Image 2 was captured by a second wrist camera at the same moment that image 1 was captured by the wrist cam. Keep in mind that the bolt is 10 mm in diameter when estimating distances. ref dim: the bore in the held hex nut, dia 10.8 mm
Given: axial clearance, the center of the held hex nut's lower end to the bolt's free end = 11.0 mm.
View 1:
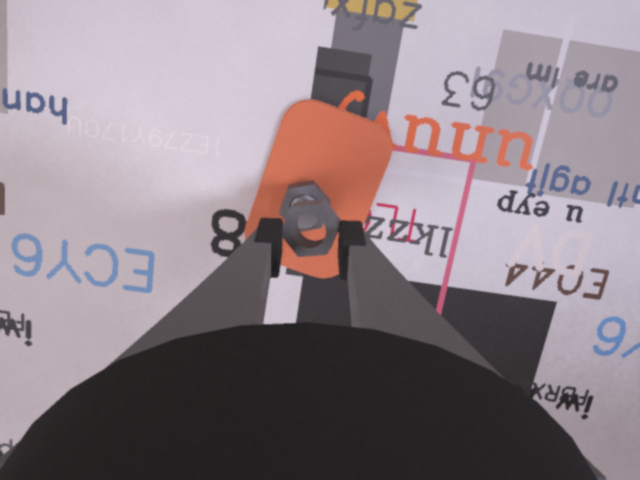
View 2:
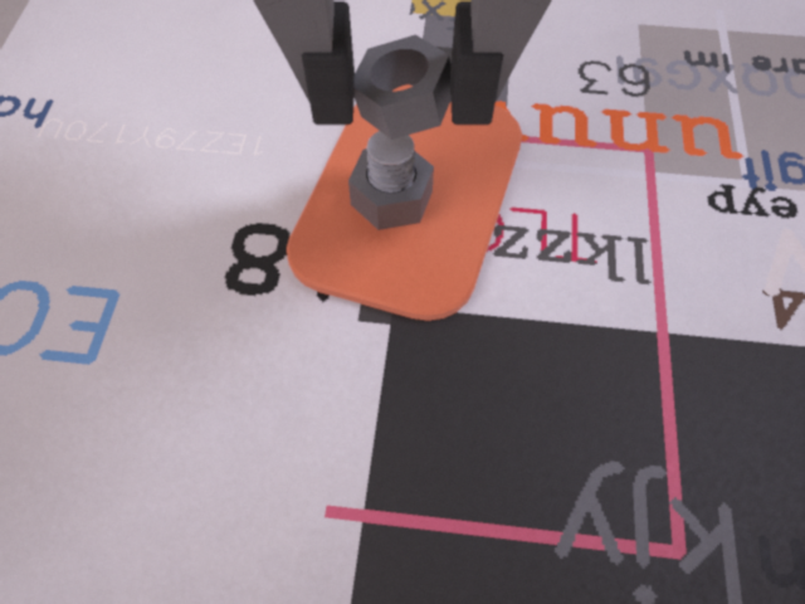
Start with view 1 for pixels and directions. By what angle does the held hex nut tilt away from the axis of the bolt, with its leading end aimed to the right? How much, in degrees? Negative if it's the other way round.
12
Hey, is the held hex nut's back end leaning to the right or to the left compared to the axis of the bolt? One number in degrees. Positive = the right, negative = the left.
-12
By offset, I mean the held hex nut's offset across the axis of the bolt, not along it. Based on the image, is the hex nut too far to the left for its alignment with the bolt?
No
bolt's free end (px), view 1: (304, 215)
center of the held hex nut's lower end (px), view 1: (314, 224)
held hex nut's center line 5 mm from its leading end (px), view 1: (311, 228)
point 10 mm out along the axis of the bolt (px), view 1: (303, 223)
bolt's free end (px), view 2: (390, 145)
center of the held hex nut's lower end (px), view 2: (408, 104)
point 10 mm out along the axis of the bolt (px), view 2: (389, 108)
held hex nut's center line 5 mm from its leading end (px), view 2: (402, 84)
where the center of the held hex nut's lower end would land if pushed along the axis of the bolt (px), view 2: (408, 145)
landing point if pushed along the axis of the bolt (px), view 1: (314, 215)
